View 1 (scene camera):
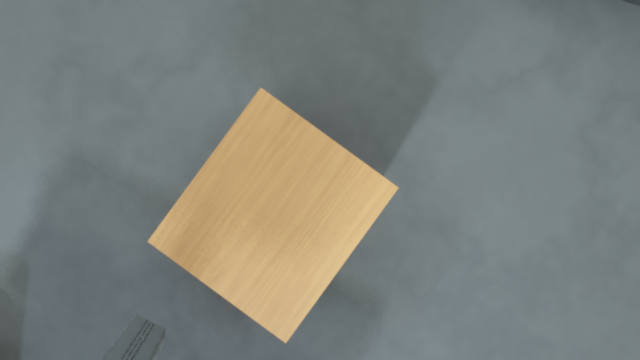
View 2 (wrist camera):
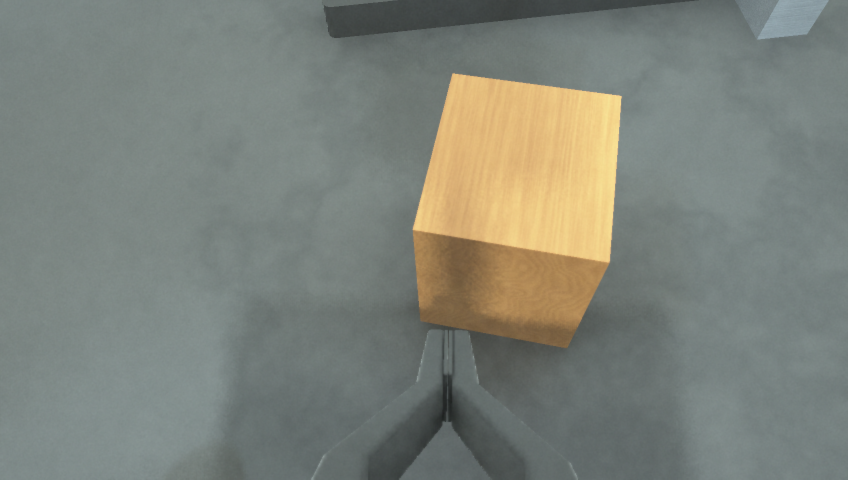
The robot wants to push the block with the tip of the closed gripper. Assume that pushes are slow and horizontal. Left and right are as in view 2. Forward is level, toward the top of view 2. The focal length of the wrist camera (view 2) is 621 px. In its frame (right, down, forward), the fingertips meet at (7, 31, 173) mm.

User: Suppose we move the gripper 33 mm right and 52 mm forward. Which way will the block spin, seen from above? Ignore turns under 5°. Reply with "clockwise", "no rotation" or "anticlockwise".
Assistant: anticlockwise
